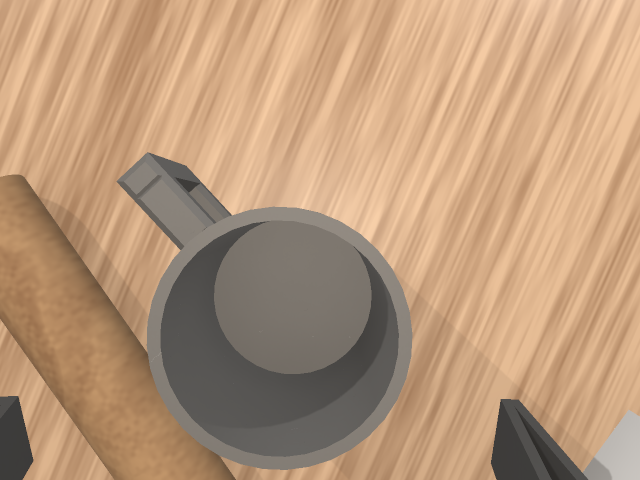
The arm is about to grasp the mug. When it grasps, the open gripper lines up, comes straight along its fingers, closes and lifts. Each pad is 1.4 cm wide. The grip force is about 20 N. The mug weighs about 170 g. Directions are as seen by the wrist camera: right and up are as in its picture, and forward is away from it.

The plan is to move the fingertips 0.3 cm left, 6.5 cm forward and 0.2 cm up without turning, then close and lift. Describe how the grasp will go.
It's held firmly, and lifts cleanly.

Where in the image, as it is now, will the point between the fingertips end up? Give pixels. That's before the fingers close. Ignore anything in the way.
(274, 351)
